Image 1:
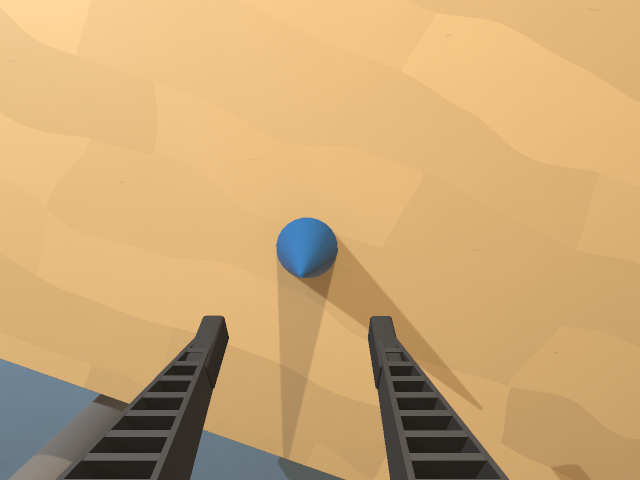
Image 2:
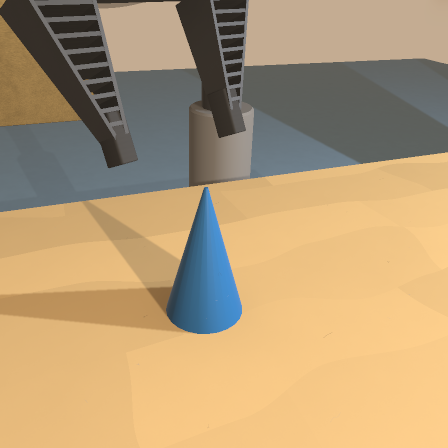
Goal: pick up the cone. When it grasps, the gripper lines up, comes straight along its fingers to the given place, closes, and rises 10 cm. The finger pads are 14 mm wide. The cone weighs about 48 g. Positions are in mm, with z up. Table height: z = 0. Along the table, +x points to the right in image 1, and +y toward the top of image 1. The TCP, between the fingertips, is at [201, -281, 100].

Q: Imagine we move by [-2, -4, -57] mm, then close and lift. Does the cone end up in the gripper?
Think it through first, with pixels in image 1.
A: Open fingertips: [249, 297] and [352, 297]
Their height above the table: 44 mm
Way in: clear.
Between the pads: nothing. They close 10 mm to the side of it.
Answer: No.

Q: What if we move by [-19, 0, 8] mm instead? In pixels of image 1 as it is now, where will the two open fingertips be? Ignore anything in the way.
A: [179, 334] and [329, 334]

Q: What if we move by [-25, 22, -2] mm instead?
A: [173, 281] and [315, 282]

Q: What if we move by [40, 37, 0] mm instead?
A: [310, 251] and [457, 251]

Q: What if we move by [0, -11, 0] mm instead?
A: [228, 348] and [368, 348]
